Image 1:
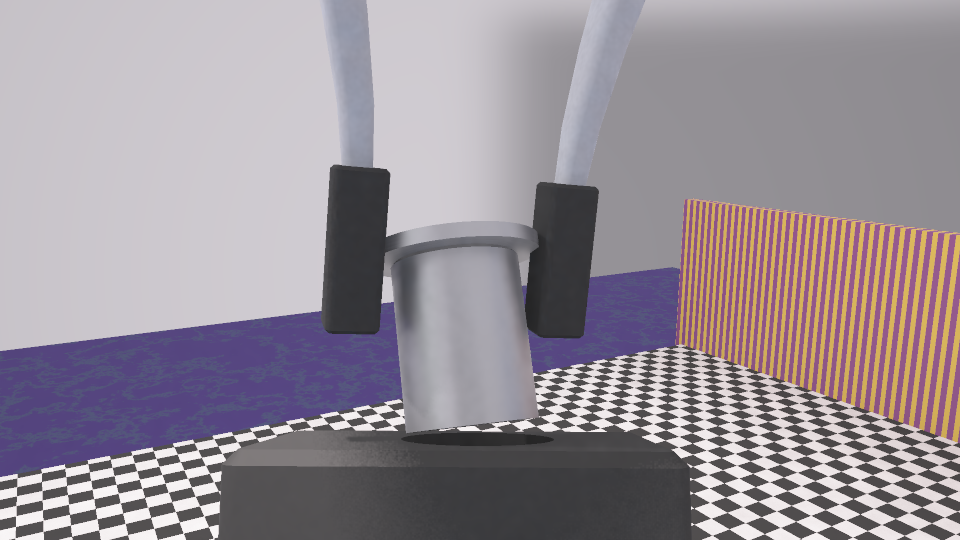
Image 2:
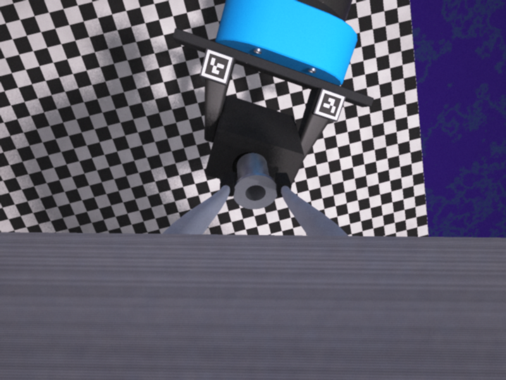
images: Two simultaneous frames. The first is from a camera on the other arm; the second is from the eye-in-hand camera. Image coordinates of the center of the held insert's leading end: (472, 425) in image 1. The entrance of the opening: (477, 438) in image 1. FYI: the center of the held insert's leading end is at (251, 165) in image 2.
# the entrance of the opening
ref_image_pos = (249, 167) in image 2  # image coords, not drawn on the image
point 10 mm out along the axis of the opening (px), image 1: (477, 366)
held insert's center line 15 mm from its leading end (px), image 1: (460, 316)
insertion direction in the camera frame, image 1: [0.00, 0.99, -0.13]
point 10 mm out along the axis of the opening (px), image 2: (249, 176)
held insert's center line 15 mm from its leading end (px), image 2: (253, 181)
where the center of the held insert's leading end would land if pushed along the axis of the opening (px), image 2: (251, 164)
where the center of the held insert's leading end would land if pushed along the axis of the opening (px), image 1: (472, 440)

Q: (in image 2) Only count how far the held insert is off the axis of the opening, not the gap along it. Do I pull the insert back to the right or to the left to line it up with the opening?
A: left

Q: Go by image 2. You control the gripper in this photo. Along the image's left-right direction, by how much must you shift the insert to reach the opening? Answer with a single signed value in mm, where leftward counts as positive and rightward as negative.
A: +1.4 mm

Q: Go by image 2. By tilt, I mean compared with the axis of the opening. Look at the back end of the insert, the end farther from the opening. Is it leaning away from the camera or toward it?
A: Away

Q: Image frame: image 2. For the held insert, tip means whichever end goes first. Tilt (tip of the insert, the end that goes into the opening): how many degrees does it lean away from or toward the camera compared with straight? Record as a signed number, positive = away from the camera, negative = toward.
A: -6.0°

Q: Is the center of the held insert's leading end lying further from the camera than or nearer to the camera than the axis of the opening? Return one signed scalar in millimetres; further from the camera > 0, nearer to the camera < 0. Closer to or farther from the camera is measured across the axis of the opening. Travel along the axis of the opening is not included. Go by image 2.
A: -2.7

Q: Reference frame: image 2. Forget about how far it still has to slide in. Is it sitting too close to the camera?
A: Yes

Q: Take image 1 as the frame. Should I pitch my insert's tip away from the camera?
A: Yes.
